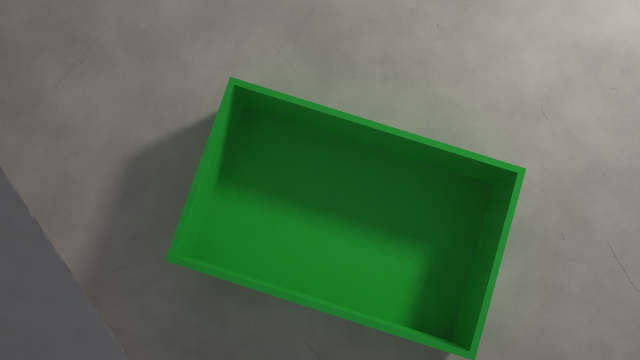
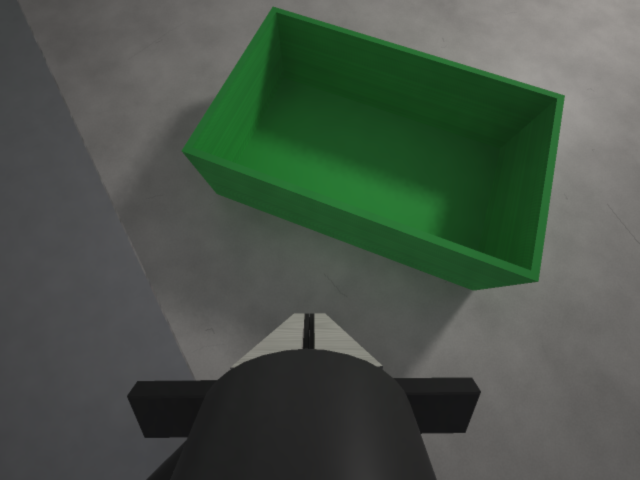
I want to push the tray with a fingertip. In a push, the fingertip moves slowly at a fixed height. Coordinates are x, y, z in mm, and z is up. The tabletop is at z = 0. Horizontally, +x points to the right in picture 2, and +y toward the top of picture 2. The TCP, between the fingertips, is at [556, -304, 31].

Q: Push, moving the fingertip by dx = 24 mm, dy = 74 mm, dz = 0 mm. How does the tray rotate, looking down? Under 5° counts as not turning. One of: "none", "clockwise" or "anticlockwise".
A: none
